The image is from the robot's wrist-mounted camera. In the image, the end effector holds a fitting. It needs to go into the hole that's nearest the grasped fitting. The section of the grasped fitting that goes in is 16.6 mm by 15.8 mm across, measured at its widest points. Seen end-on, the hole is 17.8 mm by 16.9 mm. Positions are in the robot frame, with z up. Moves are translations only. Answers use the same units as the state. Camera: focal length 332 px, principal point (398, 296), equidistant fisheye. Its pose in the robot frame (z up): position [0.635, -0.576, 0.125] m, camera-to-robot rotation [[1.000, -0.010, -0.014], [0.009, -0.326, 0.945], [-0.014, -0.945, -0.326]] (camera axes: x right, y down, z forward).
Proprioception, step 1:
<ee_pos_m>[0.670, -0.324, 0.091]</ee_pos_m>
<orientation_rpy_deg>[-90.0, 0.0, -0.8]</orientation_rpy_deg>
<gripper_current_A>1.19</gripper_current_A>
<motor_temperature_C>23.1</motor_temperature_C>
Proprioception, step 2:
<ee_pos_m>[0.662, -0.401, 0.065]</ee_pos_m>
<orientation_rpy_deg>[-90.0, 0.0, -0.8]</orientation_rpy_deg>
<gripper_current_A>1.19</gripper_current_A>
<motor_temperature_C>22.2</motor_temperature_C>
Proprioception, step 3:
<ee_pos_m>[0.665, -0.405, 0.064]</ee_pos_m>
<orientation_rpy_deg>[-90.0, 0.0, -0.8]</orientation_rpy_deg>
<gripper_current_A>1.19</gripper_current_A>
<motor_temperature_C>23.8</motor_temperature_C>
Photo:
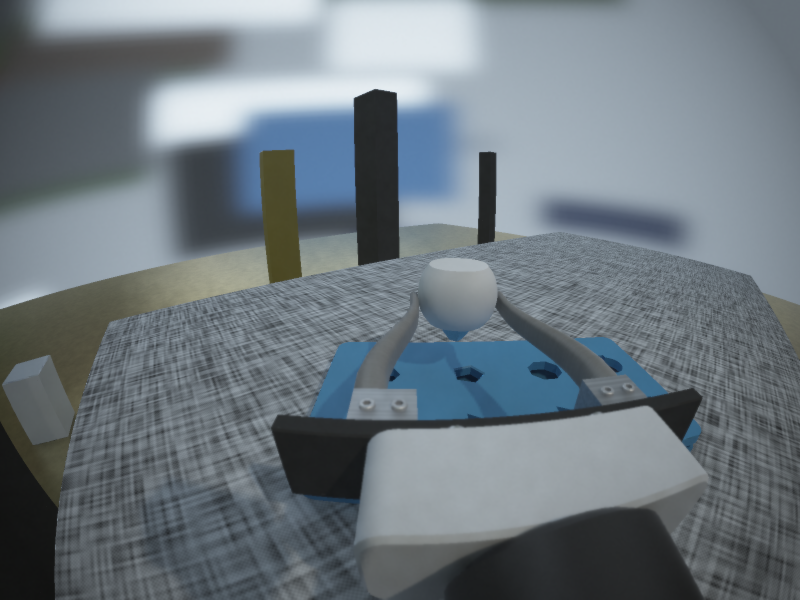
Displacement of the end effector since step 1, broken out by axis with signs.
[-0.005, -0.081, -0.027]
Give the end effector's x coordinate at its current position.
0.665 m
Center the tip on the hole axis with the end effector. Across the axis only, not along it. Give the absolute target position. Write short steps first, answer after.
Now at [0.665, -0.405, 0.064]
Move by [0.010, 0.000, 0.000]
x: 0.665 + 0.010 = 0.675
y: -0.405 + 0.000 = -0.405
z: 0.064 + 0.000 = 0.064
Final answer: [0.675, -0.405, 0.064]
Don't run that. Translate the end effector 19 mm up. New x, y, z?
[0.665, -0.405, 0.083]
